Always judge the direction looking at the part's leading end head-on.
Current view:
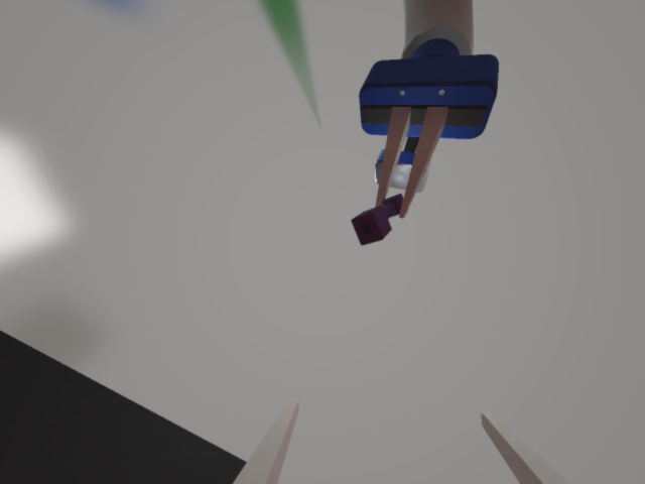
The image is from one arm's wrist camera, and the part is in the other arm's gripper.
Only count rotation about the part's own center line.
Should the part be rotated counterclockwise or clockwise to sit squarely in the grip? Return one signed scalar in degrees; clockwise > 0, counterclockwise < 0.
29
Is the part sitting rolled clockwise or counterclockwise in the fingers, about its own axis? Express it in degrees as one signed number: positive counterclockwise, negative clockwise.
29
